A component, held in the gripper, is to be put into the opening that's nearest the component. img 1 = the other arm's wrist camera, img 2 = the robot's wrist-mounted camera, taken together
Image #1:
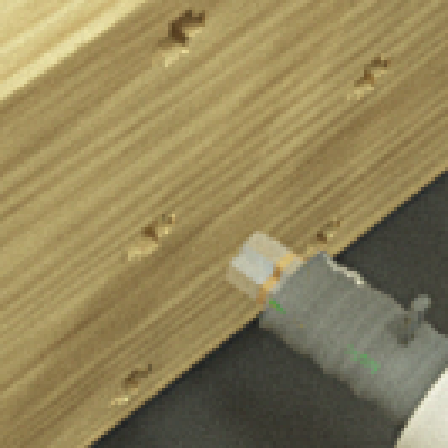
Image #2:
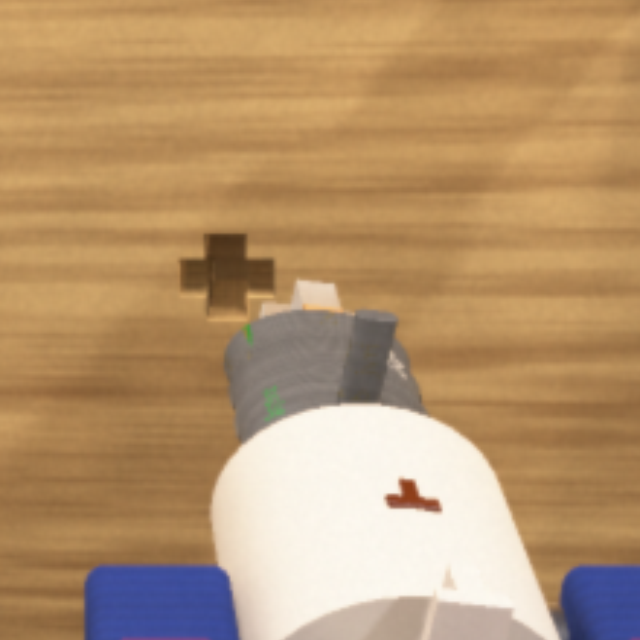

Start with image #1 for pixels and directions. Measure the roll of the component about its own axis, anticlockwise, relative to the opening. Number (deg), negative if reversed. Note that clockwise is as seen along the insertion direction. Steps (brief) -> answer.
Across its tip, its midline runs from [227, 269] to [260, 240]
Matched to the opening, that would run from [226, 272] to [260, 237]
So it's rolled about 11° clockwise
=> -11
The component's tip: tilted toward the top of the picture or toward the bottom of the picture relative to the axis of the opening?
down
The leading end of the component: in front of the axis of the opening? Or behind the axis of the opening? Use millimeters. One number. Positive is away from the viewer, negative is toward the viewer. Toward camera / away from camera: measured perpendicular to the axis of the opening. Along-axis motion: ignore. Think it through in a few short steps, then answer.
Image #1: tip at [243, 255], opening at [151, 237]
Image #2: tip at [305, 323], opening at [226, 278]
Let g be the gap along the axis, d the offset away from image #1's camera, and s the offset downward in image #1
s ≈ -7.7 mm
In image #1 it looks 11.6 mm out along the axis: 0.94 g + 0.34 d = 11.6
In image #2 it looks 3.0 mm out along the axis: 0.44 g + 0.74 d + 0.51 s = 3.0
Solving: g = 11.4 mm, d = 2.6 mm
=> 2.6
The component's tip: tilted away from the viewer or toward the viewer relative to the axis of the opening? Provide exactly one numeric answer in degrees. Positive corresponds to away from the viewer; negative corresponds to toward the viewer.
-2
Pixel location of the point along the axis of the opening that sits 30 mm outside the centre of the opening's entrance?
[291, 374]
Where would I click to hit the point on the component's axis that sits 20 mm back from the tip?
[353, 331]
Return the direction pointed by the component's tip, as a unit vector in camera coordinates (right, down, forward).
[-0.76, -0.56, 0.34]
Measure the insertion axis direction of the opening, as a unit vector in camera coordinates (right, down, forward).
[-0.65, -0.67, 0.37]
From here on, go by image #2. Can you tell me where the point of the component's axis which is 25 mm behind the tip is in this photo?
[340, 451]
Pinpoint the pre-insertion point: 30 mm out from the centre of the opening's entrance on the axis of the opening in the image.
[202, 431]
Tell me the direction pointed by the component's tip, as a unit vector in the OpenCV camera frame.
[0.00, -0.48, 0.88]
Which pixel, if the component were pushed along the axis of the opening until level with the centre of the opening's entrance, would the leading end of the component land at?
[310, 269]
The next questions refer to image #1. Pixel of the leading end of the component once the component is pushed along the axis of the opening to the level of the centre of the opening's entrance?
[191, 205]
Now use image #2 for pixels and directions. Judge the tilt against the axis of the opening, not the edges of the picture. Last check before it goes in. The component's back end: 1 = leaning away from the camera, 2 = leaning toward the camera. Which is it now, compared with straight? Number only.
2
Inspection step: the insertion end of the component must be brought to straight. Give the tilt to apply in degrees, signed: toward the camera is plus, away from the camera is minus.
3°
